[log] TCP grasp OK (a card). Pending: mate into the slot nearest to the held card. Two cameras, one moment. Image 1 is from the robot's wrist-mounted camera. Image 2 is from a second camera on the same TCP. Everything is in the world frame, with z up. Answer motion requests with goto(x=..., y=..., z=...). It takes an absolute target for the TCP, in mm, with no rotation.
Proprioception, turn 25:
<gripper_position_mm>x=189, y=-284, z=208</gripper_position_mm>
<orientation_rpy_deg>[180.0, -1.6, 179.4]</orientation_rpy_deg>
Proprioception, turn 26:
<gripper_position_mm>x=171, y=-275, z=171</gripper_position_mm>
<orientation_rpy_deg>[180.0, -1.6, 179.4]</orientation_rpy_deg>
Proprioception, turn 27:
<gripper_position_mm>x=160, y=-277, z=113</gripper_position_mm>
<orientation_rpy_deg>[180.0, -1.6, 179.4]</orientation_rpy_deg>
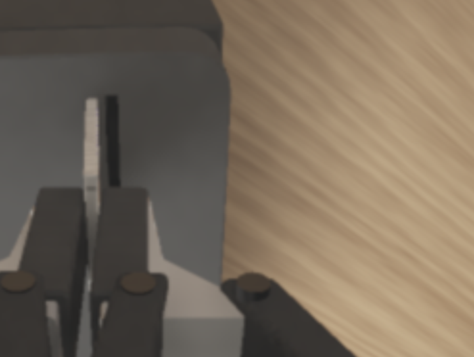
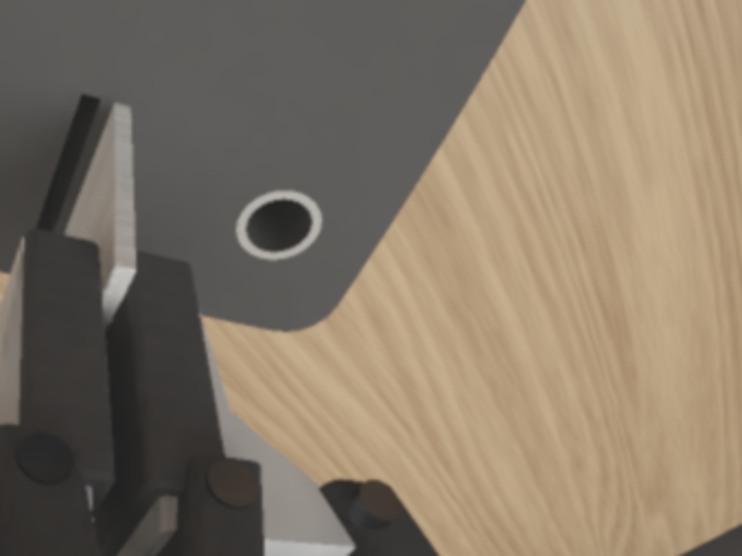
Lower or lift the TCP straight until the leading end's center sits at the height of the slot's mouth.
goto(x=160, y=-277, z=113)

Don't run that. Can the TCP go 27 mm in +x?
goto(x=187, y=-277, z=113)
